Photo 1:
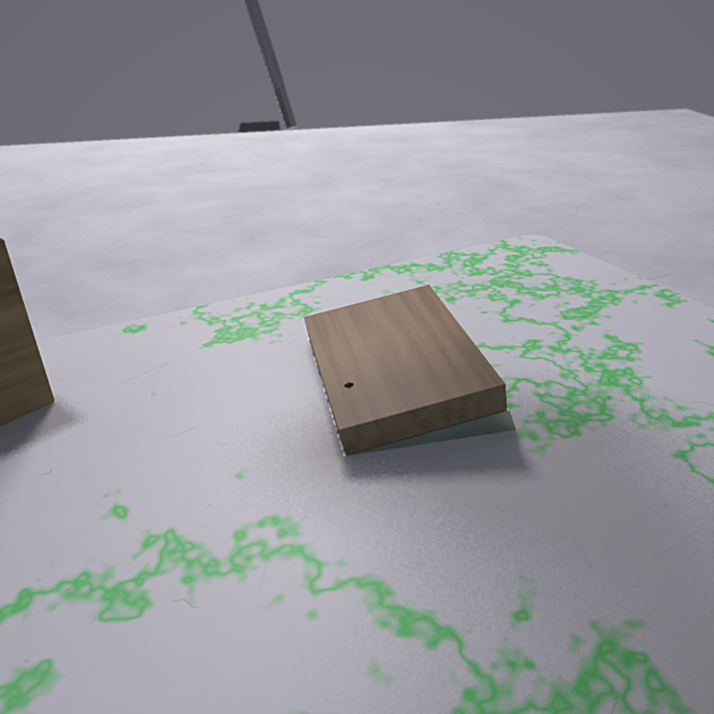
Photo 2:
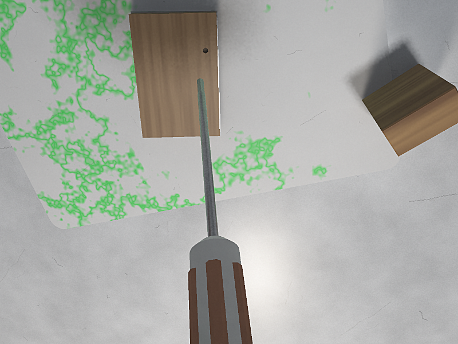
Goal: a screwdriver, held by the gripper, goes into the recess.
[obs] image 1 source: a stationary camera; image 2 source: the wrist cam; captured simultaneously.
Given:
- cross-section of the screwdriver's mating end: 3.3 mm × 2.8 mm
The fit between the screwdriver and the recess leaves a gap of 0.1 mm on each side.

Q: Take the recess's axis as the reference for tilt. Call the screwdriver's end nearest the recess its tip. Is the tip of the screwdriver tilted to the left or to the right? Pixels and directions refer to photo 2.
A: The tip is tilted to the left.
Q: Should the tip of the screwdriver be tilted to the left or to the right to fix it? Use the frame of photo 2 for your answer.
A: The tip should be tilted to the right.
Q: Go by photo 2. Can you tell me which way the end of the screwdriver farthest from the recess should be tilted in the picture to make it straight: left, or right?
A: Left
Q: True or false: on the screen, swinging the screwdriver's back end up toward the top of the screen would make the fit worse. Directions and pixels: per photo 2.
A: False
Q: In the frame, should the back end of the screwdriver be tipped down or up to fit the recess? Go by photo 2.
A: up
